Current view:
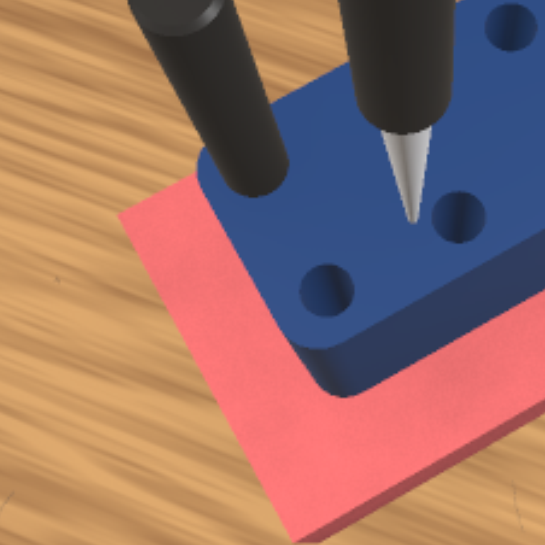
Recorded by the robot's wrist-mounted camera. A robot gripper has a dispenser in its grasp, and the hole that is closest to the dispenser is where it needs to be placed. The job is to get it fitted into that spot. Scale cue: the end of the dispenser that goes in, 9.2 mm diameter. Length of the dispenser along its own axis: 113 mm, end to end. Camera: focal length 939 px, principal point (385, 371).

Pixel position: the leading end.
(412, 219)
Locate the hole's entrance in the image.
(458, 217)
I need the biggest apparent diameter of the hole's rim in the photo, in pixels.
55
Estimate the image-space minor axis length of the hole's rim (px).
52
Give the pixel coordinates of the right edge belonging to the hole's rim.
(486, 217)
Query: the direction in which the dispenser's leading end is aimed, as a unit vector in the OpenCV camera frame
[0.05, 0.19, 0.98]
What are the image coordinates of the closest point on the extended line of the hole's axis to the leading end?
(459, 214)
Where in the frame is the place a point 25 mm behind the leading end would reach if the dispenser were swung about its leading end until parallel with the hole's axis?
(410, 168)
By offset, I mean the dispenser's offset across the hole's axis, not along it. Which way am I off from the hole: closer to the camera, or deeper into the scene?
Closer to the camera.
